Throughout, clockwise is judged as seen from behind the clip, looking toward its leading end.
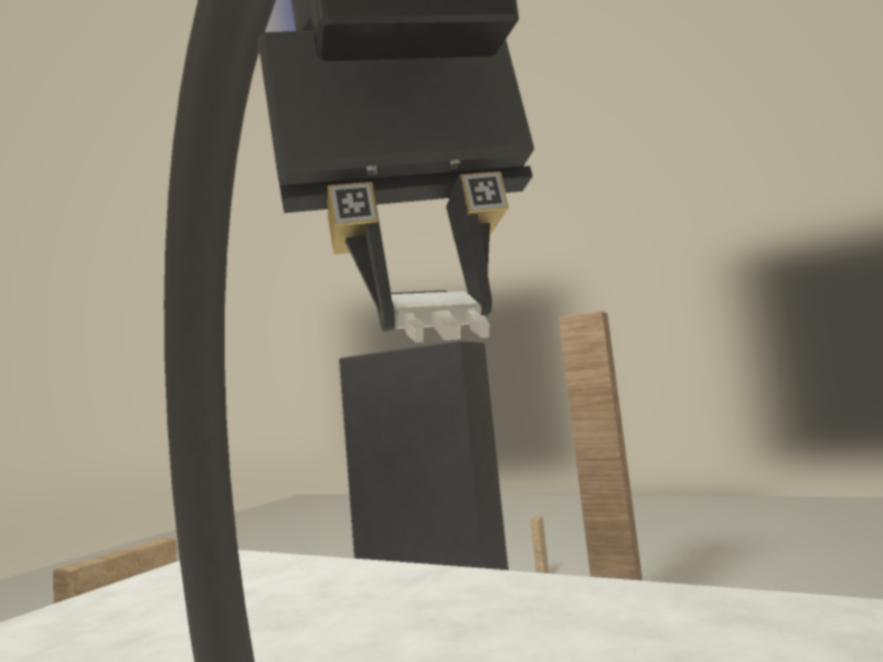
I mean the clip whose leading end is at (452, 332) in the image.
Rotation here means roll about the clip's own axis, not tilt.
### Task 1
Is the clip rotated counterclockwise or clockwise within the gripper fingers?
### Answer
counterclockwise
